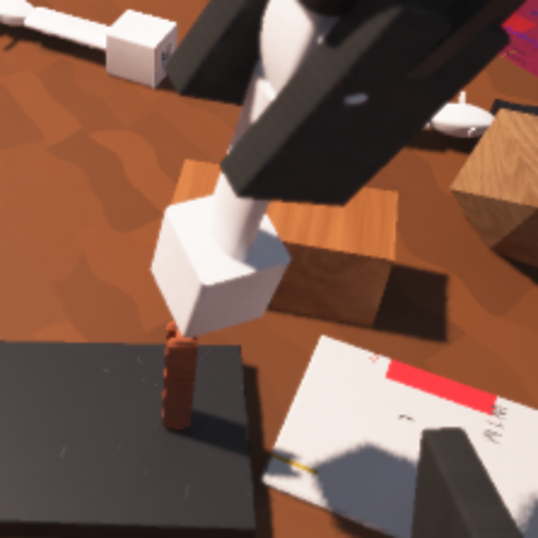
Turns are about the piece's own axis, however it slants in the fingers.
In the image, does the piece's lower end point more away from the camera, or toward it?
Away

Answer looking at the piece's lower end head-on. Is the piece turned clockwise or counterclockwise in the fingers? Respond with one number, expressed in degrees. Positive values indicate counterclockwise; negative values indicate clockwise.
0

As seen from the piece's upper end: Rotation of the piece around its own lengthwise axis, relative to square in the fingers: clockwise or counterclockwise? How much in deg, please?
0°
